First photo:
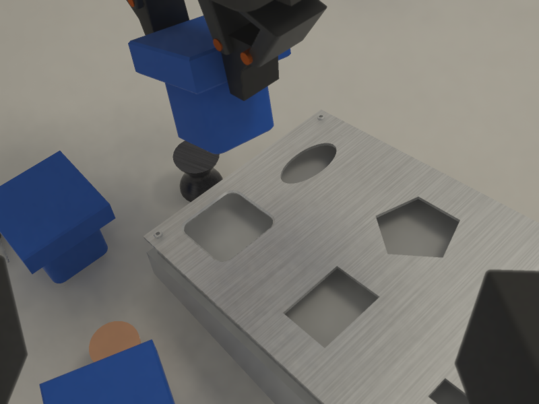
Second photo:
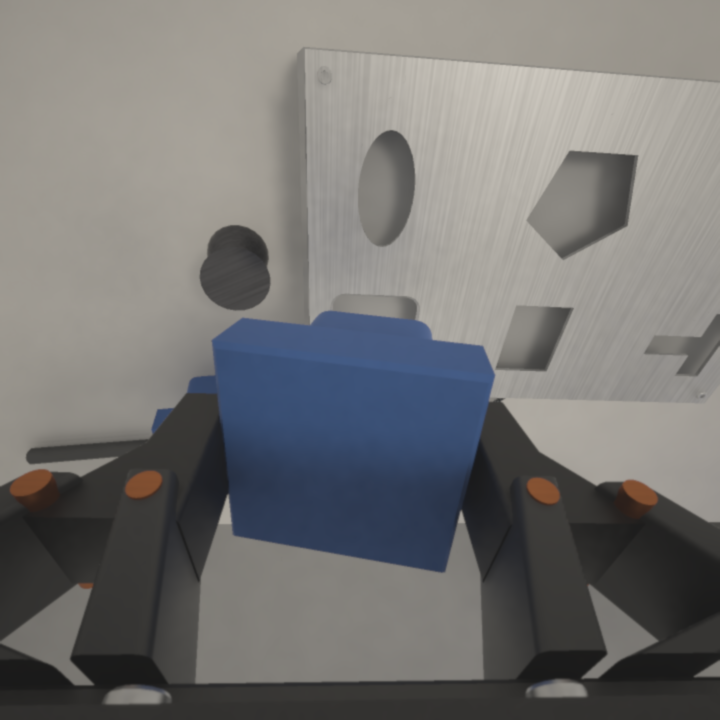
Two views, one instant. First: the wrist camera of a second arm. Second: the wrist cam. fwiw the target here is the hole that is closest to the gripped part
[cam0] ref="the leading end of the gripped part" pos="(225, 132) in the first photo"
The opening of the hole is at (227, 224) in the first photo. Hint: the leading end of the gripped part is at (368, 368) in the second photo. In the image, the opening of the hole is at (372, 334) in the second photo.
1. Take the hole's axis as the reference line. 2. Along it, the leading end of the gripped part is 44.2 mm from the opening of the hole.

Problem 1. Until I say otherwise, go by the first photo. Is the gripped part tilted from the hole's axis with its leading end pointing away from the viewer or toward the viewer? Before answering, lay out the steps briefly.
Leading end at (225, 132)
30 mm back along its center line: (212, 66)
If it were straight, that would be at (210, 74)
The difference has a component of 9.5 px away from the viewer
At about 1.34 px/mm, that's 9.5 / 1.34 = 7.1 mm
Its back end leans asin(7.1 / 30) = 14° that way, so its leading end points toward the viewer
So: toward
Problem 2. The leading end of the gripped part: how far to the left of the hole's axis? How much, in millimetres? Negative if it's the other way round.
-10.7
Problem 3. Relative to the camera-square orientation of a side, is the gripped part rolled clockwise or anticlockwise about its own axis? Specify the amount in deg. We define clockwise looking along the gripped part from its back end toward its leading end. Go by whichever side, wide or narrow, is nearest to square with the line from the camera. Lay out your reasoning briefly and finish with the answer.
Across its leading end, its midline runs from (196, 146) to (253, 119)
Square to the camera, that would run from (190, 139) to (260, 125)
So it's rolled about 32° anticlockwise
So: anticlockwise, 32°
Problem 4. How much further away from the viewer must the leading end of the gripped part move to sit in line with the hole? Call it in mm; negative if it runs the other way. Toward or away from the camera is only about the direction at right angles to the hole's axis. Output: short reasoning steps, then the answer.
The first photo: leading end at (225, 132), hole at (227, 224)
The second photo: leading end at (368, 368), hole at (372, 334)
Let g be the gap along the axis, d the offset away from the first photo's camera, and s the offset to the right in the first photo
s ≈ 10.7 mm
In the first photo it looks 38.6 mm out along the axis: 0.69 g + 0.72 d - 0.02 s = 38.6
In the second photo it looks 9.6 mm out along the axis: 0.52 g - 0.53 d - 0.67 s = 9.6
Solving: g = 44.1 mm, d = 11.6 mm
So: -11.6
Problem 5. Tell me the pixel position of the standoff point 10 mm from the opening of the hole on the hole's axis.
(223, 209)
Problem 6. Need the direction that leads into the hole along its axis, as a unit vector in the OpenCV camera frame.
[0.15, 0.69, 0.71]
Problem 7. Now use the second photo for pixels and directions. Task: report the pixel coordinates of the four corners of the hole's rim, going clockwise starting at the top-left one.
(333, 295), (419, 299), (407, 368), (331, 366)
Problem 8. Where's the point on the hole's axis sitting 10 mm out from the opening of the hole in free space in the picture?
(374, 347)
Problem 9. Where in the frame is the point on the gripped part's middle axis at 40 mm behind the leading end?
(344, 456)
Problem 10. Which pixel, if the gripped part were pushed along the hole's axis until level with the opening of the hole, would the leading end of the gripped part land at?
(363, 301)
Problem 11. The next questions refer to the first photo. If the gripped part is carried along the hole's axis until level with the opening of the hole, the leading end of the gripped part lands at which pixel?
(244, 201)
